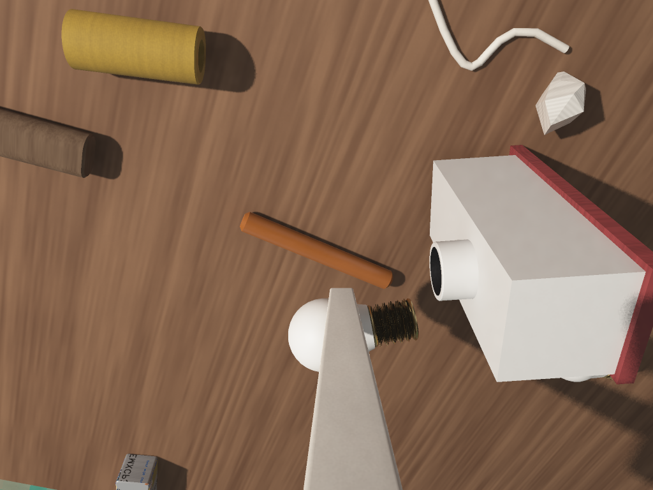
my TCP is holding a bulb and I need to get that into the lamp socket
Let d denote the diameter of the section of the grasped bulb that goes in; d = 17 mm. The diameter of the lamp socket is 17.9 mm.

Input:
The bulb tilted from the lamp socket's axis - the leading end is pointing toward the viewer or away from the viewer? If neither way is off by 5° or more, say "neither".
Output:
neither
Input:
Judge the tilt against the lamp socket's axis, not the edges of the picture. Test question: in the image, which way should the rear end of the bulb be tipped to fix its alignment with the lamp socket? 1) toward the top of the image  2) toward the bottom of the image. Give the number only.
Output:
1
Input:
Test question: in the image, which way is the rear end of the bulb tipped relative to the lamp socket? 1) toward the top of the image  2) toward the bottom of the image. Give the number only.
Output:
2
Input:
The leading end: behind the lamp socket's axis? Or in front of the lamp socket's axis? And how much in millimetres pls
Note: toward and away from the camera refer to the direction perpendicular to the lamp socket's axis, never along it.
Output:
13.6 mm behind
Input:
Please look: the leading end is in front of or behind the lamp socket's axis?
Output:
Behind
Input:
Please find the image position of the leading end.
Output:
(413, 318)
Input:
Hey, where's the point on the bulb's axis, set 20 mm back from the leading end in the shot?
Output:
(363, 327)
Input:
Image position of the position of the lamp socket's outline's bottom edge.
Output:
(437, 295)
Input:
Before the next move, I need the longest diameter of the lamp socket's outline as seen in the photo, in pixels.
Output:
49
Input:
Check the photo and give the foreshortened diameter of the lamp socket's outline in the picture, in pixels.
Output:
11
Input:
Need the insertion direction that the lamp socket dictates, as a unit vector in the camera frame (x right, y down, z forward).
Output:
[1.00, -0.07, 0.00]
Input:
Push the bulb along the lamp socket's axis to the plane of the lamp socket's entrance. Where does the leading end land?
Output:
(432, 317)
